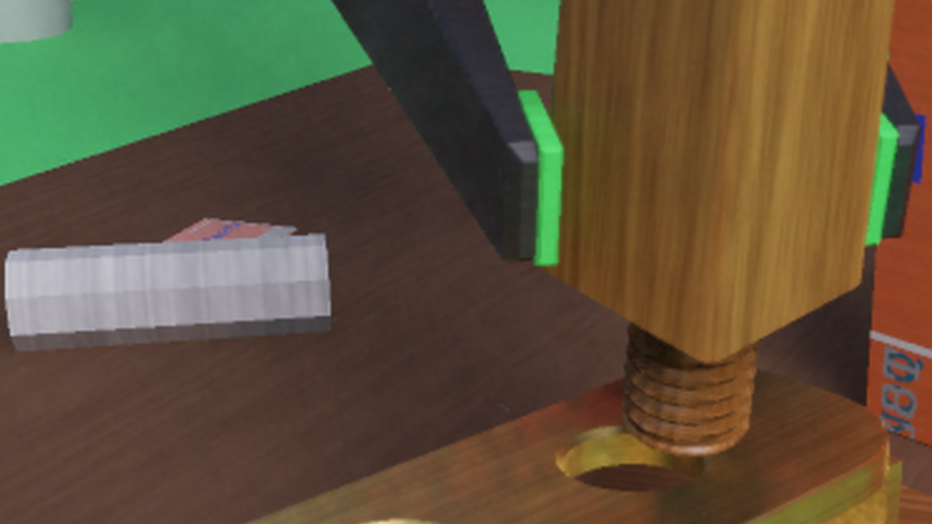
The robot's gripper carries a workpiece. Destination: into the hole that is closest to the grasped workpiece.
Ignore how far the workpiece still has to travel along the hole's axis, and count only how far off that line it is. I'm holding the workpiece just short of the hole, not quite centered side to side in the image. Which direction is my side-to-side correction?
Leftward.
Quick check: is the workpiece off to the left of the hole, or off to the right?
It's off to the right.
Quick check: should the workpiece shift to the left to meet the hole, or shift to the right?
It should shift to the left.
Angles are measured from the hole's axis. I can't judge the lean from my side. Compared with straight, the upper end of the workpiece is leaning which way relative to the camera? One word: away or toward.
toward
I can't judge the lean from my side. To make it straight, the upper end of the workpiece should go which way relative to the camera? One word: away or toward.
away
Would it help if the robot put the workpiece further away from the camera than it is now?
No
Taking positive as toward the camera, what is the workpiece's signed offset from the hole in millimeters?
-7 mm
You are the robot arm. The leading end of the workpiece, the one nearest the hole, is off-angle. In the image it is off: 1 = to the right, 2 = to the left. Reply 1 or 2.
2
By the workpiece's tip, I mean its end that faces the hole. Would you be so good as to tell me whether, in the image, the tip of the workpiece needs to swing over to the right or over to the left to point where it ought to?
It needs to swing 4° over to the right.
